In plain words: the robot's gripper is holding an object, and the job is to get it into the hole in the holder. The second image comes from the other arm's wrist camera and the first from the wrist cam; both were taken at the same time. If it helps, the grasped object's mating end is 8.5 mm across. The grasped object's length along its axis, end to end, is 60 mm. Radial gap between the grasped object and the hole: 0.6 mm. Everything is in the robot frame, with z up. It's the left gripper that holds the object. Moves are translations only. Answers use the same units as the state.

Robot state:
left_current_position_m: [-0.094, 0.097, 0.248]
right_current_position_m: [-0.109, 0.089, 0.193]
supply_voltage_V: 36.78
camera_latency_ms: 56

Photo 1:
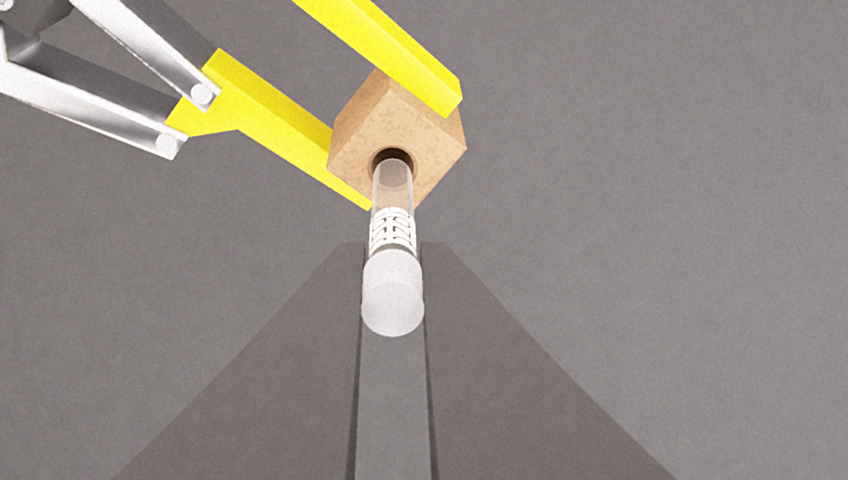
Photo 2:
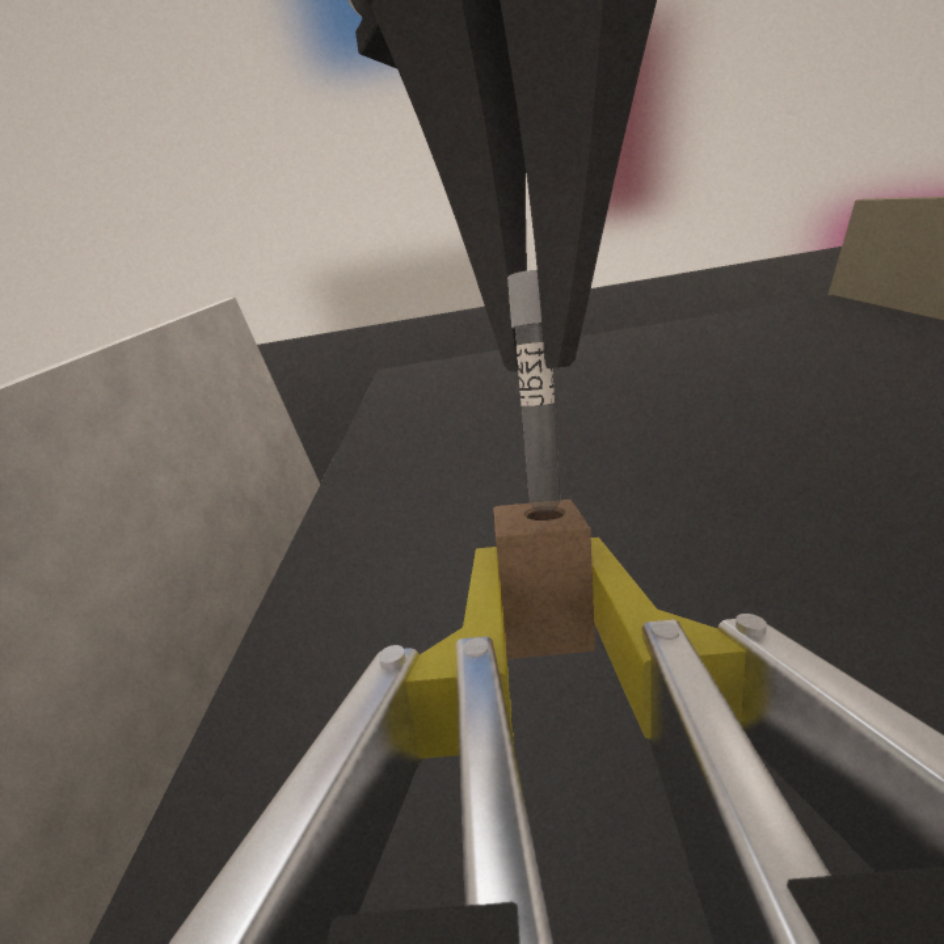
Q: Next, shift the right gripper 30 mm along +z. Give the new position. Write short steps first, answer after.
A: Now at [-0.109, 0.089, 0.193]
Move by [0.000, 0.000, 0.030]
x: -0.109 + 0.000 = -0.109
y: 0.089 + 0.000 = 0.089
z: 0.193 + 0.030 = 0.223
Answer: [-0.109, 0.089, 0.223]
